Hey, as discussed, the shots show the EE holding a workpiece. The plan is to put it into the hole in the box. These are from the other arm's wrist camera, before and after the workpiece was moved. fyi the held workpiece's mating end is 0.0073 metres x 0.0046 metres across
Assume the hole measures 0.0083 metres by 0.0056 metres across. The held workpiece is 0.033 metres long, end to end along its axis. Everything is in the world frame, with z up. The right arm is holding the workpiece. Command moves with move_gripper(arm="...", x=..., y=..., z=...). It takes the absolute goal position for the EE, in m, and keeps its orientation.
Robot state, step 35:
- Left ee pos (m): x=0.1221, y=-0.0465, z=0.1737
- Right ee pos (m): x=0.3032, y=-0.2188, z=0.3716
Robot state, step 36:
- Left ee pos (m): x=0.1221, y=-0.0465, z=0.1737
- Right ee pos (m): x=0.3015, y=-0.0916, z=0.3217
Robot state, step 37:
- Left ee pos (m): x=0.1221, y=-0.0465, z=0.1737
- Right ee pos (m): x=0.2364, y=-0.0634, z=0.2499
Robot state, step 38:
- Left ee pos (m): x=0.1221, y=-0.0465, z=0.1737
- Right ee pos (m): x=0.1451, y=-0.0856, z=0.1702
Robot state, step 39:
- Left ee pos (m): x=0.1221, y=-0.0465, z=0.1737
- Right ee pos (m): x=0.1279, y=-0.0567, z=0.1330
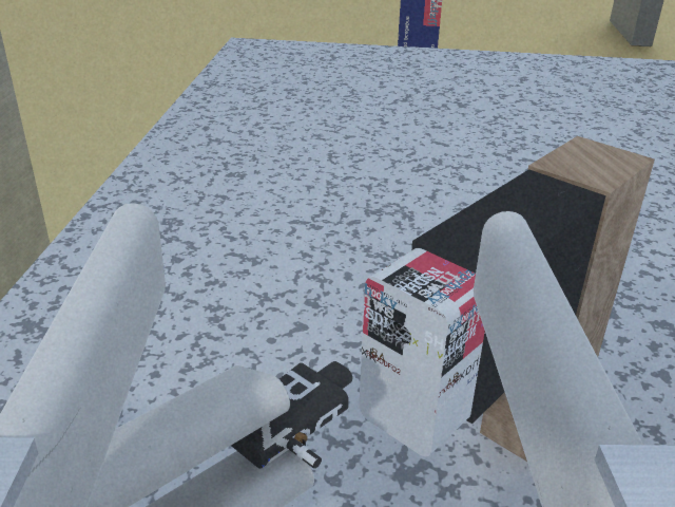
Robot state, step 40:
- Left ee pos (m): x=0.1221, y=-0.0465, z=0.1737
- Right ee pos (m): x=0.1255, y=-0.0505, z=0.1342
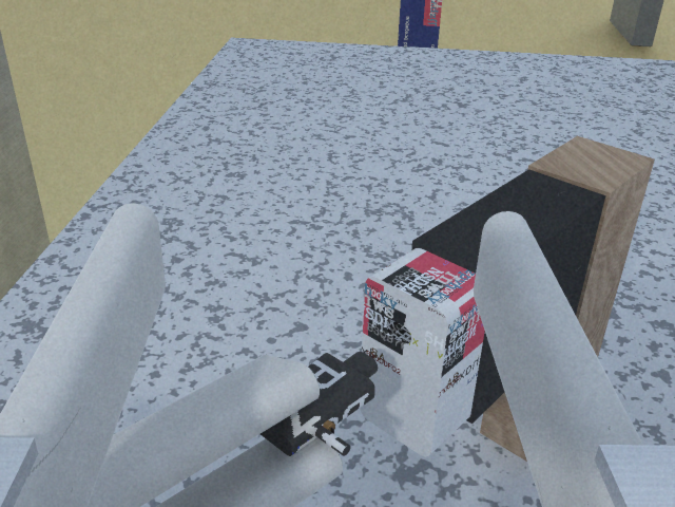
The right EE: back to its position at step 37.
move_gripper(arm="right", x=0.2364, y=-0.0634, z=0.2499)
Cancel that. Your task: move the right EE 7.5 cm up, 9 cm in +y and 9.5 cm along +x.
move_gripper(arm="right", x=0.2205, y=0.0395, z=0.2092)
